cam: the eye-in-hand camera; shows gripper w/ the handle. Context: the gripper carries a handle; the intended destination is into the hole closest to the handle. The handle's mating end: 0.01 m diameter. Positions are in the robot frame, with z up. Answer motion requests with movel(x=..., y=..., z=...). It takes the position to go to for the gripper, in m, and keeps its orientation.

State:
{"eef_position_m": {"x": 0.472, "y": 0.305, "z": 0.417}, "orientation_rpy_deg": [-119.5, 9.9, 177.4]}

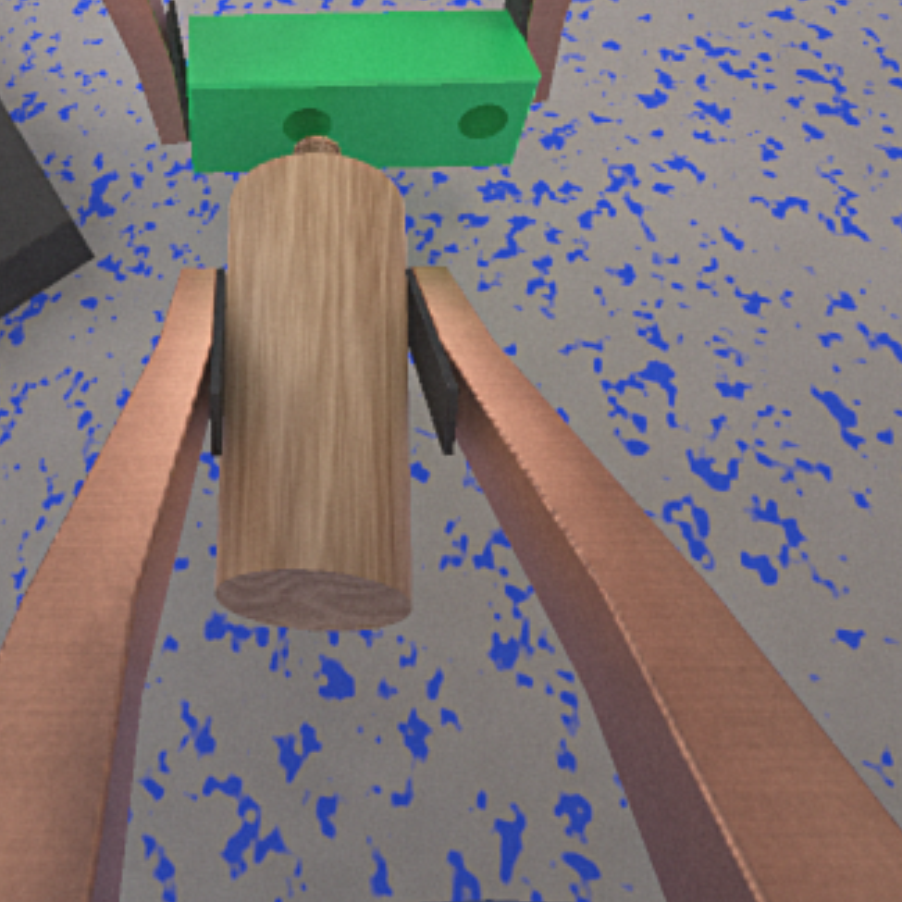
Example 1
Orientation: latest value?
[-119.5, 9.9, 177.4]

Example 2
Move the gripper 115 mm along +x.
movel(x=0.587, y=0.305, z=0.417)
